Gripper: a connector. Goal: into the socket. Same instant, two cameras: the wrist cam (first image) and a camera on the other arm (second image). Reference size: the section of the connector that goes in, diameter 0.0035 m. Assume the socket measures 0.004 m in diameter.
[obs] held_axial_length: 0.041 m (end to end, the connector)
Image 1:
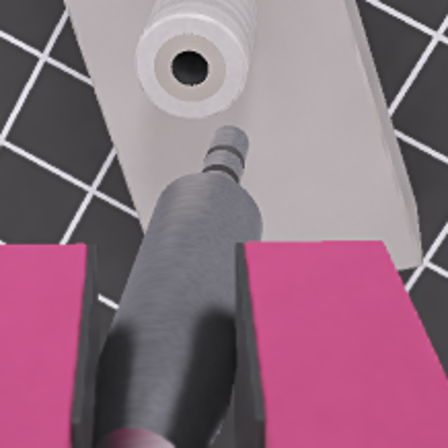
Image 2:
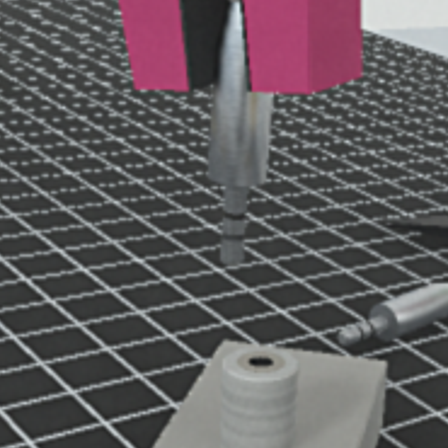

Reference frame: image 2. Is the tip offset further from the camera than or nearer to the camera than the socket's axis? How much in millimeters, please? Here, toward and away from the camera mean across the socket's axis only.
Further, 3 mm

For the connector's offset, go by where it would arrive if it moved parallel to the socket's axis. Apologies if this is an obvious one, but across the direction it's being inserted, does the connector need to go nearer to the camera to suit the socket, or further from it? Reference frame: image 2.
nearer

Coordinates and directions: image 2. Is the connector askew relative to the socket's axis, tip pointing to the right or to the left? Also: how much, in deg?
Left, 2 degrees

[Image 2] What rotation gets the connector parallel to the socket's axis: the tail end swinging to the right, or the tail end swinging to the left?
Left

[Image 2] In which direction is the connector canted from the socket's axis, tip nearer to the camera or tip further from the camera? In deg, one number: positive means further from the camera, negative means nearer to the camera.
+1
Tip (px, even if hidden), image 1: (231, 140)
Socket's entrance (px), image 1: (189, 68)
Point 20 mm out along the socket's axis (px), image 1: (161, 161)
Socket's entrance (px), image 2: (261, 362)
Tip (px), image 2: (231, 262)
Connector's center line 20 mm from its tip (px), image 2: (239, 139)
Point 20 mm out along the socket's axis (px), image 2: (266, 245)
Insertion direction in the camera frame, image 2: [-0.10, 0.92, 0.38]
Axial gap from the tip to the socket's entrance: 16 mm
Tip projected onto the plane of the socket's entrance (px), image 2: (228, 353)
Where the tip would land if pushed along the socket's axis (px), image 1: (245, 67)

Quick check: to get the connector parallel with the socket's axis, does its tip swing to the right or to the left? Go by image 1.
Left
